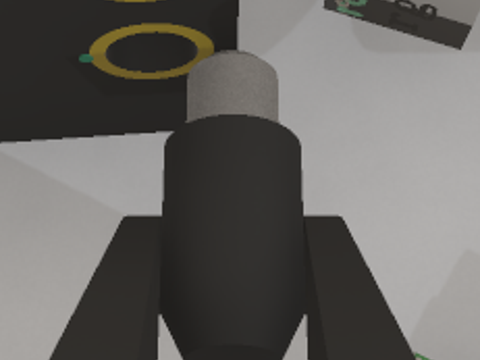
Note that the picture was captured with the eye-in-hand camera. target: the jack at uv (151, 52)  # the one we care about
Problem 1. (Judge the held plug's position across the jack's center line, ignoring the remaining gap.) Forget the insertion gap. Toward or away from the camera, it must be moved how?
Toward the camera
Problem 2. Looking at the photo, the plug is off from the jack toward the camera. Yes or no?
No
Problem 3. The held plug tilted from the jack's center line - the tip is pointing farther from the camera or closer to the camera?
Farther
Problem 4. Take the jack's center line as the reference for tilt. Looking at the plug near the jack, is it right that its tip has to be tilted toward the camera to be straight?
Yes
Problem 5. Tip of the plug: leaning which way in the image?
Right
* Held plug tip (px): [232, 68]
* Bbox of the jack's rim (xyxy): [105, 31, 197, 72]
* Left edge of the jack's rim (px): [105, 55]
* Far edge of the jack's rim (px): [154, 72]
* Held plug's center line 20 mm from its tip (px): [232, 188]
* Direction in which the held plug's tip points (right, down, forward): [0.00, -0.90, 0.44]
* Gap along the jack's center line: 0.23 cm
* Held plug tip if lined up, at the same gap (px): [152, 67]
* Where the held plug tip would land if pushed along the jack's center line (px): [231, 54]
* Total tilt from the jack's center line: 11 deg
